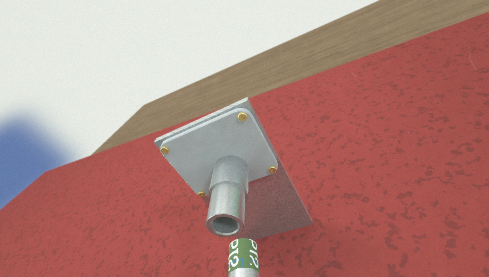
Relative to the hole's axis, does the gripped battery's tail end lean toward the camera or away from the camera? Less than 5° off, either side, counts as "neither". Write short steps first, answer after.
Tip at (243, 246)
10 mm back along its center line: (243, 265)
If it were straight, that would be at (242, 266)
The difference has a component of 0.5 px toward the camera
At about 1.12 px/mm, that's 0.5 / 1.12 = 0.4 mm
Its tail end leans asin(0.4 / 10) = 2° that way, so its tip points away from the camera
Answer: neither
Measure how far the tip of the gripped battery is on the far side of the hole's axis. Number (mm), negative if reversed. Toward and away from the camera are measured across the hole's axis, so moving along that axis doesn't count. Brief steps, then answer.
Tip at (243, 246), hole at (224, 226)
Gap along the axis ≈ 18.4 mm
Pushed straight in, it lands at (244, 216)
Its miss has a component of 11.2 px toward the camera
Scale that way ≈ 1.08 px/mm
Offset = 11.2 / 1.08 = 10.4 mm
Answer: -10.4
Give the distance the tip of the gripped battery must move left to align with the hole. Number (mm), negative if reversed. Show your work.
Tip at (243, 246), hole at (224, 226)
Gap along the axis ≈ 18.4 mm
Pushed straight in, it lands at (244, 216)
Its miss has a component of 18.5 px right
Scale that way ≈ 1.71 px/mm
Offset = 18.5 / 1.71 = 10.8 mm
Answer: 10.8
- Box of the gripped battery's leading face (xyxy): [229, 237, 257, 254]
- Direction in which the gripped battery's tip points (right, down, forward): [-0.04, -0.52, 0.85]
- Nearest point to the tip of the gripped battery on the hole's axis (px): (221, 256)
